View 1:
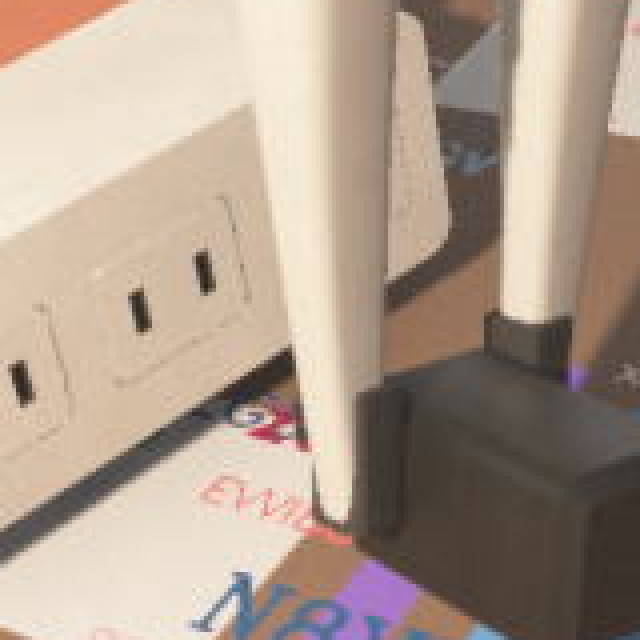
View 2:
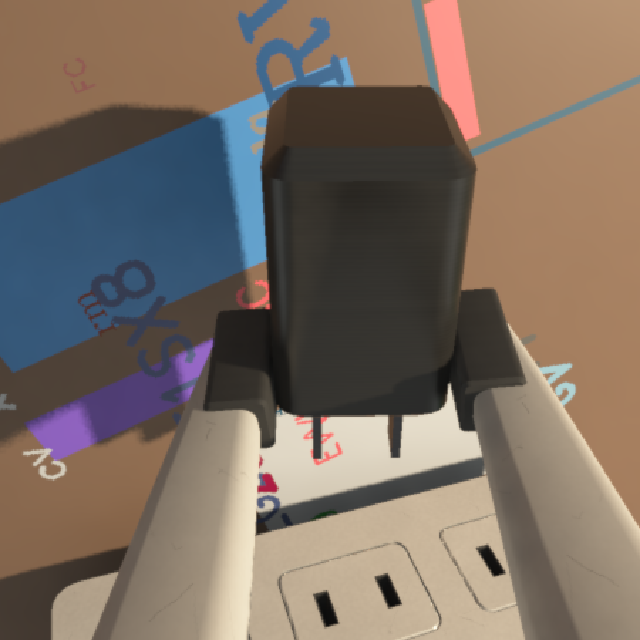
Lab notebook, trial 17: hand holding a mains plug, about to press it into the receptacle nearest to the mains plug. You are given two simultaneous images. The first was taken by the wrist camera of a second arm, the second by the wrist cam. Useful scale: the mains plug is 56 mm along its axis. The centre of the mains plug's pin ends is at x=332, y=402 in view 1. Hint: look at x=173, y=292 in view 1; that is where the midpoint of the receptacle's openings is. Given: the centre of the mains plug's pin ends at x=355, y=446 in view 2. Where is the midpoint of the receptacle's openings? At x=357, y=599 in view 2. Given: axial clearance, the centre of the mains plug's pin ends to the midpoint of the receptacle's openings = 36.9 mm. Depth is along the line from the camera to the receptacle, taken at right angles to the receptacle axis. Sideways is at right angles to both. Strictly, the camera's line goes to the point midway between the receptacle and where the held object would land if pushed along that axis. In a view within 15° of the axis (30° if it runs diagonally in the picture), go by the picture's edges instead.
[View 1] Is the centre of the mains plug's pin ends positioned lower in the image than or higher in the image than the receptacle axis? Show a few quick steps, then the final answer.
Tip at x=332, y=402, receptacle at x=173, y=292
Gap along the axis ≈ 36.9 mm
Pushed straight in, it lands at x=173, y=311
Its miss has a component of 16.4 px toward the bottom of the picture
Scale that way ≈ 6.53 px/mm
Offset = 16.4 / 6.53 = 2.5 mm
Final answer: Lower
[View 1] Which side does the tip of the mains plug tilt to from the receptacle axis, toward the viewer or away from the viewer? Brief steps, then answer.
If it were straight, the mains plug would be seen about 49° from end-on
It's seen about 47° from end-on
Its rear end leans 49 - 47 = 2° toward the viewer, so its tip points away from the viewer
Final answer: Away
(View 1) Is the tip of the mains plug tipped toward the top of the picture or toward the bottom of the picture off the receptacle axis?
Down
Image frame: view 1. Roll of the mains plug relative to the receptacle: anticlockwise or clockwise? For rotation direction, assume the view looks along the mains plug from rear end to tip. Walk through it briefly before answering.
Across its tip, its midline runs from x=331, y=422 to x=332, y=381
Matched to the receptacle, that would run from x=336, y=420 to x=327, y=384
So it's rolled about 17° clockwise
Final answer: Clockwise
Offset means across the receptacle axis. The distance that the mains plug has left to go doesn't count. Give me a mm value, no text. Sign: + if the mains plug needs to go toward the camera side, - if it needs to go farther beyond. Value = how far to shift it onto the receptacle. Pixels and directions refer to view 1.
2.1
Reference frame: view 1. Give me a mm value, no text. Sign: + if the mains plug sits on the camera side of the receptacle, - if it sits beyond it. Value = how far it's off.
-2.1
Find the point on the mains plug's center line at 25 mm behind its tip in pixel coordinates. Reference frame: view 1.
x=455, y=467
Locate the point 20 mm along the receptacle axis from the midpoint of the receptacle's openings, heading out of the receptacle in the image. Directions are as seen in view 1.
x=256, y=338
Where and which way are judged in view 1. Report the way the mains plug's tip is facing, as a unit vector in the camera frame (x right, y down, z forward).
[-0.58, -0.30, 0.76]
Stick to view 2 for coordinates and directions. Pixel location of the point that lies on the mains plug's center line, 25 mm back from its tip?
x=358, y=325
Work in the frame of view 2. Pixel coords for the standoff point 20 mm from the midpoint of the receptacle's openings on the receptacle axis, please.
x=357, y=529
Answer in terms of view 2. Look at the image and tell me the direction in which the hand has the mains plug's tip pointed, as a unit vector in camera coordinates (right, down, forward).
[0.00, 0.79, 0.61]
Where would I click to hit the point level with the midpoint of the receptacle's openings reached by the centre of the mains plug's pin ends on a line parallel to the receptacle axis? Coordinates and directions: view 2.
x=355, y=585
